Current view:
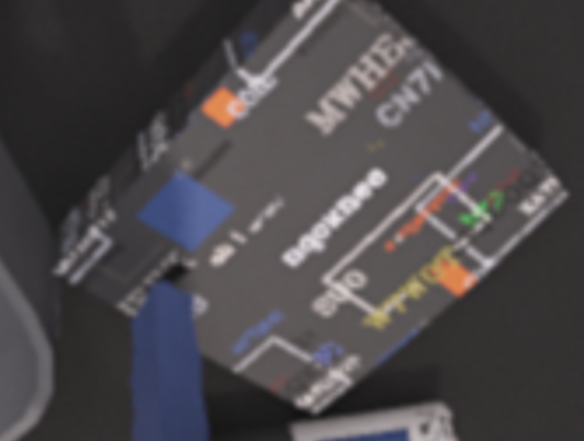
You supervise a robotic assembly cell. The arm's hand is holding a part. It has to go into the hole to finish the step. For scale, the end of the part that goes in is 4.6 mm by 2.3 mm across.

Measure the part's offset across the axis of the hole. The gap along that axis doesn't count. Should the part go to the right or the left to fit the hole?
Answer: It should go to the right.
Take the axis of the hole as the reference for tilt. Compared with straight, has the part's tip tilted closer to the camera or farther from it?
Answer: Farther from the camera.
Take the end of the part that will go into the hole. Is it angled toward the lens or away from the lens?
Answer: Away from the lens
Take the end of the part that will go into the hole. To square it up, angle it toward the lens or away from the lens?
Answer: Toward the lens
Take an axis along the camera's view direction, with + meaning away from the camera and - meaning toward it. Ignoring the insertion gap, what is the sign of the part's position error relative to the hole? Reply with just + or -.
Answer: +
